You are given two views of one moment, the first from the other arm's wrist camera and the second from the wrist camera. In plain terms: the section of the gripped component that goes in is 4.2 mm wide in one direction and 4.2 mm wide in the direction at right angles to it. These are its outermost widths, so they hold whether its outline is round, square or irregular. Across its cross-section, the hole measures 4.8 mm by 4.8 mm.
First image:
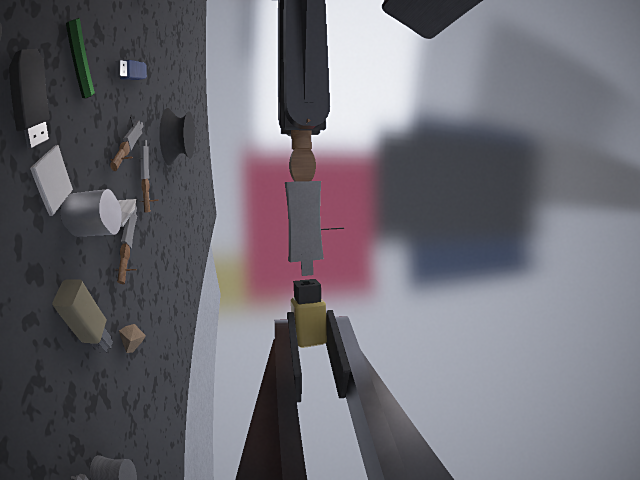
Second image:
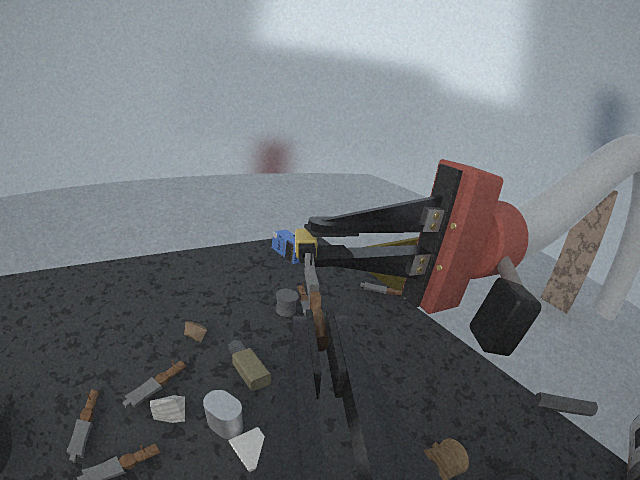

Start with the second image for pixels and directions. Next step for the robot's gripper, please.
It's lined up and straight, so guide it straight in.
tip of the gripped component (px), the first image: (306, 274)
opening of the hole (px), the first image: (306, 282)
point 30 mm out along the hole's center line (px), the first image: (303, 200)
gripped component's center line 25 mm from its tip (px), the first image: (303, 205)
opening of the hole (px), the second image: (307, 255)
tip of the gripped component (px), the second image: (308, 258)
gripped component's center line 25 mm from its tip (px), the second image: (312, 285)
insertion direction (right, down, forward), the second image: [-0.11, -0.43, 0.89]
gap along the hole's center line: 3.2 mm
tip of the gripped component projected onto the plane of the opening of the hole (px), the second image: (307, 255)
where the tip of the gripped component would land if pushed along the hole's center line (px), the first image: (307, 282)
